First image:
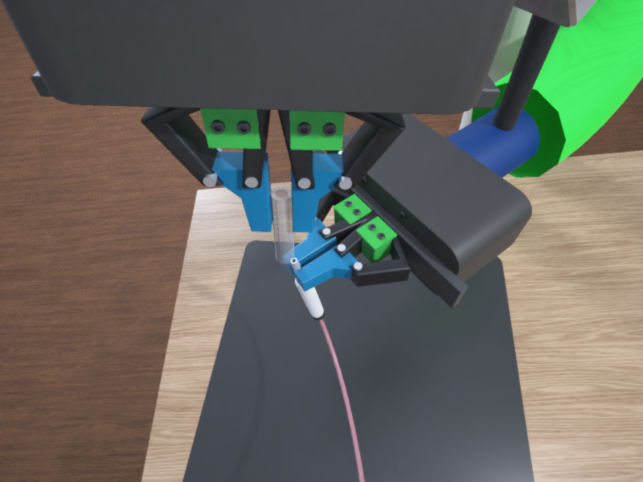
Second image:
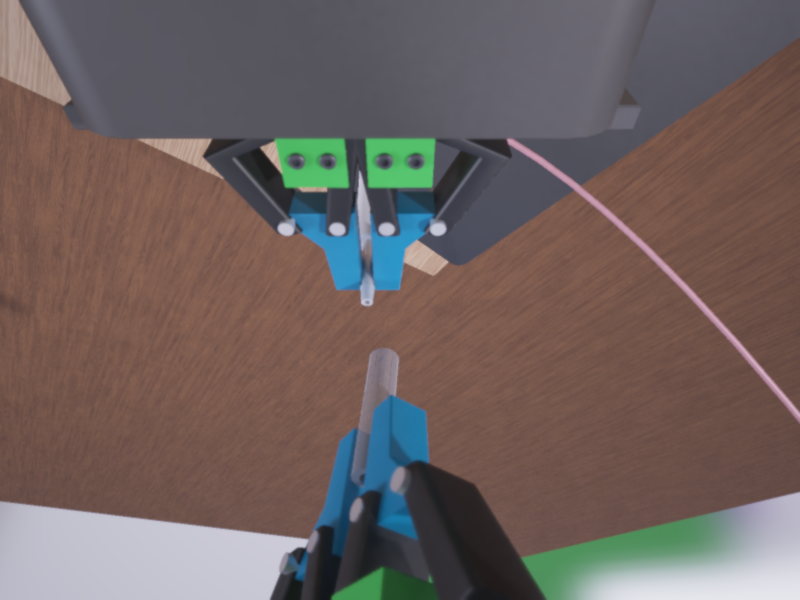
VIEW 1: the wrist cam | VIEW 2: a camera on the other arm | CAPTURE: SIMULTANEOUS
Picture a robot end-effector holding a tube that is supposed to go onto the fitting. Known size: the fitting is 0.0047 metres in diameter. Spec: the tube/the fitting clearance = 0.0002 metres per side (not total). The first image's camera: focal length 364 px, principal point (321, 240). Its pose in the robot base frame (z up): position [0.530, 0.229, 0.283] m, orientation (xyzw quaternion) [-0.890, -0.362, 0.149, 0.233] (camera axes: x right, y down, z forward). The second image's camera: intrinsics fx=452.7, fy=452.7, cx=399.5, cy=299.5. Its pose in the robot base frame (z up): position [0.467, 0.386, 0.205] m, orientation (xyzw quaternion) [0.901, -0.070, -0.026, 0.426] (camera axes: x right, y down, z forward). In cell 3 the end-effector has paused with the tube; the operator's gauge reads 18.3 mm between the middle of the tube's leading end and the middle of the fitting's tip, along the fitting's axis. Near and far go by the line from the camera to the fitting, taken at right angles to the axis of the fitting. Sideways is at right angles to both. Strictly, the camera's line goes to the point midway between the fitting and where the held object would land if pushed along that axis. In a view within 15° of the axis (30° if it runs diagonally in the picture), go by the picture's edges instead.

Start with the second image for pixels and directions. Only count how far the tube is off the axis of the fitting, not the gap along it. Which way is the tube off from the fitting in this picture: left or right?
right
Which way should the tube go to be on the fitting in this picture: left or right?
left
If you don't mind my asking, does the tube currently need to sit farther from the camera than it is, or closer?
closer
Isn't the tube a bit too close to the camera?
No
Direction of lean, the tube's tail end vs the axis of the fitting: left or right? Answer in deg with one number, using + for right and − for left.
-5
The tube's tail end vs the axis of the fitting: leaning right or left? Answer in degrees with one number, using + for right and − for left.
-5
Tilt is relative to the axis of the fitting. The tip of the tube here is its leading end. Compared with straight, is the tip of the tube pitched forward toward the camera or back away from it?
The tip is pitched back away from the camera.
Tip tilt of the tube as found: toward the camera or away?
As found, the tip is tilted 15° away from the camera.
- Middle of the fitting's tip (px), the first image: (293, 260)
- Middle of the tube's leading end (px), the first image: (285, 257)
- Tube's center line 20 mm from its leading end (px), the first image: (283, 229)
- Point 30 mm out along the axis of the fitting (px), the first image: (281, 232)
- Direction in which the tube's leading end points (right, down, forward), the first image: [-0.04, 0.67, 0.74]
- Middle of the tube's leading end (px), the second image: (384, 357)
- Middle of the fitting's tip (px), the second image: (367, 302)
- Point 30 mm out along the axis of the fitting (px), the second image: (364, 385)
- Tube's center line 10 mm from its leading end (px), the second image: (381, 381)
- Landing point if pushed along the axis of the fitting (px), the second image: (384, 309)
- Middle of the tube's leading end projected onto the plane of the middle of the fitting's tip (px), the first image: (292, 272)
